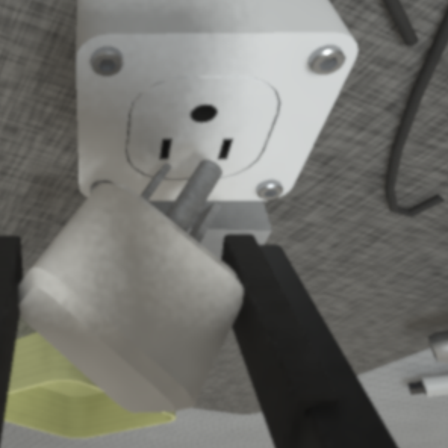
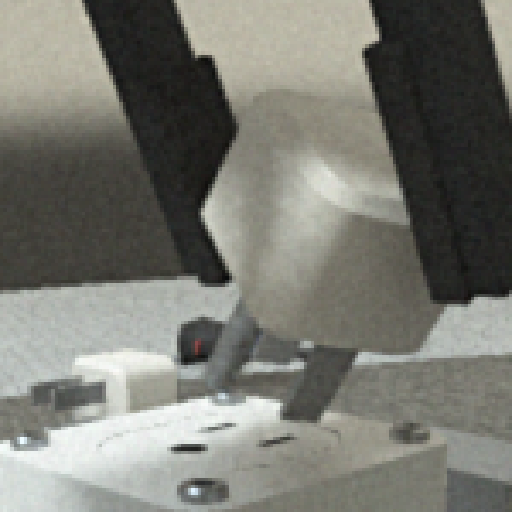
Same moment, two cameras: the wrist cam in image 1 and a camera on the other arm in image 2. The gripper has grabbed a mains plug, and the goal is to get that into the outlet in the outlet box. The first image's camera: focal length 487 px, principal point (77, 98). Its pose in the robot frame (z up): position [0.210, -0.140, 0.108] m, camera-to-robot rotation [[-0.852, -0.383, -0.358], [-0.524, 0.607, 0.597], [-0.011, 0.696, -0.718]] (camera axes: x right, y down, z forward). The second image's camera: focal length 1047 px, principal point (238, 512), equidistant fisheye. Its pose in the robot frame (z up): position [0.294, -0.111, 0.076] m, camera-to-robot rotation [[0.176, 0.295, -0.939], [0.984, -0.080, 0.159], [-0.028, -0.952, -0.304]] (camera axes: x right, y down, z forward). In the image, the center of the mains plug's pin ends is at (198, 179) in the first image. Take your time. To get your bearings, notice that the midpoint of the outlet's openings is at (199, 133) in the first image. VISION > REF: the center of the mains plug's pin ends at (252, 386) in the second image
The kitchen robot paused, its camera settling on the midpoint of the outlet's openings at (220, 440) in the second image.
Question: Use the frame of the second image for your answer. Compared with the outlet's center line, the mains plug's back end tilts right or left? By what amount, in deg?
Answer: right, 24°
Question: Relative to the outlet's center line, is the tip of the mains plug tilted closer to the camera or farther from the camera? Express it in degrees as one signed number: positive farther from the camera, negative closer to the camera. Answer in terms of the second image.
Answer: 27
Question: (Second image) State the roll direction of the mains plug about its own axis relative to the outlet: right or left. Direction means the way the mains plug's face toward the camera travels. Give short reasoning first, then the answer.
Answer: Across its tip, its midline runs from (201, 381) to (300, 392)
Matched to the outlet, that would run from (210, 394) to (291, 379)
So it's rolled about 19° left
=> left
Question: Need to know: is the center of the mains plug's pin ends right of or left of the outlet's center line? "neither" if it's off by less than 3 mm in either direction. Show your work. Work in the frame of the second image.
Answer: Tip at (252, 386), outlet at (220, 440)
Gap along the axis ≈ 6.9 mm
Pushed straight in, it lands at (253, 432)
Its miss has a component of 33.6 px right
Scale that way ≈ 6.91 px/mm
Offset = 33.6 / 6.91 = 4.9 mm
=> right
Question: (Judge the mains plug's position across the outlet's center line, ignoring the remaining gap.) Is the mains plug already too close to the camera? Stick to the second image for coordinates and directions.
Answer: No
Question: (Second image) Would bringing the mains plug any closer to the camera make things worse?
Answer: No
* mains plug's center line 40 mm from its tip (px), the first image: (88, 350)
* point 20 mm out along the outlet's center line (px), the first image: (218, 217)
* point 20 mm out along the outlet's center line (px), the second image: (215, 301)
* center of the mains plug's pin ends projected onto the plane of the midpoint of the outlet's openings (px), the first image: (193, 153)
